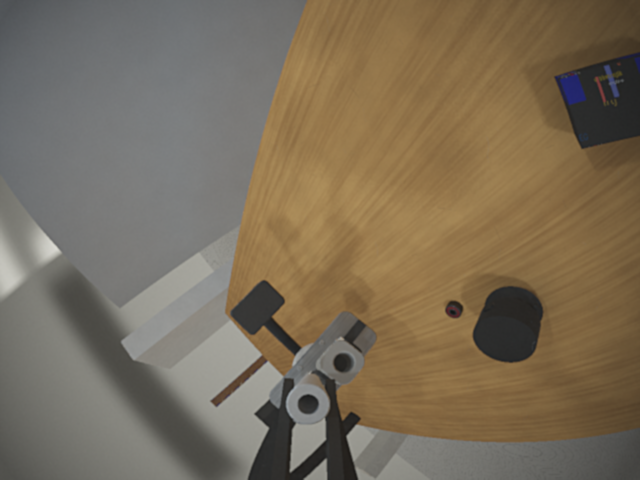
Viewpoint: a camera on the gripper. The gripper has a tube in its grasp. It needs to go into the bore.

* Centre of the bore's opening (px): (344, 362)

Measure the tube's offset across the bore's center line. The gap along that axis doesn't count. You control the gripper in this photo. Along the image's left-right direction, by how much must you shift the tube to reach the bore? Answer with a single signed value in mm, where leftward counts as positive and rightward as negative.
-20.6 mm

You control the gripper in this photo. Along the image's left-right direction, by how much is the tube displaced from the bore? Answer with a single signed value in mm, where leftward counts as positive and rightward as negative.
+20.6 mm
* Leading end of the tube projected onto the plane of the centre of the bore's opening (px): (310, 382)
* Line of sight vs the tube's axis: 3°
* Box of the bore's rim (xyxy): [333, 352, 354, 372]

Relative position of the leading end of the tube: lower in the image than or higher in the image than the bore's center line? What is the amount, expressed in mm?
12.7 mm lower
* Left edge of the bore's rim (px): (333, 362)
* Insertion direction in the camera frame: [-0.08, 0.46, 0.88]
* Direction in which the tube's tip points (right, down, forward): [-0.02, 0.43, 0.90]

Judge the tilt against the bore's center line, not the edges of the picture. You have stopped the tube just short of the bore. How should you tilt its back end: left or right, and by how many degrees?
Right, 3°

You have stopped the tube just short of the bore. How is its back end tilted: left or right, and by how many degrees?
Left, 3°
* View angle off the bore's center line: 10°

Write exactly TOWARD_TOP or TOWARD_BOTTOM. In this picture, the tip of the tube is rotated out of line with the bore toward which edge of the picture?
TOWARD_TOP
